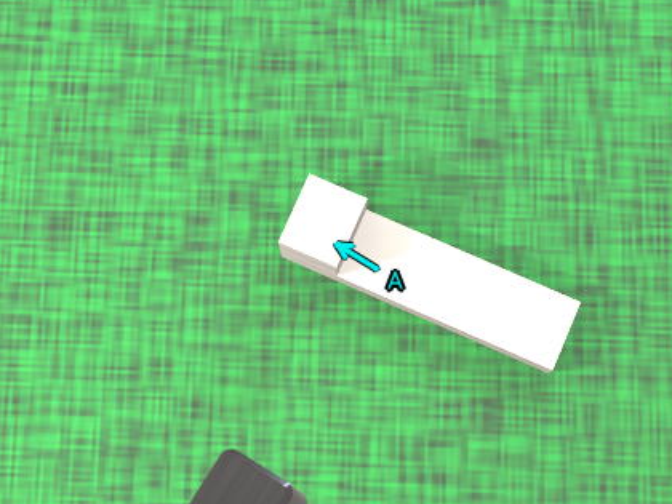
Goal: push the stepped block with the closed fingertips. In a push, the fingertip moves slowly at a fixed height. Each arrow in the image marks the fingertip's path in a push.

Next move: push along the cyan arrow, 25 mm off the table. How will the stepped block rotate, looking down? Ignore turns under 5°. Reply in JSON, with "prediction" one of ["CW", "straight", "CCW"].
{"prediction": "straight"}
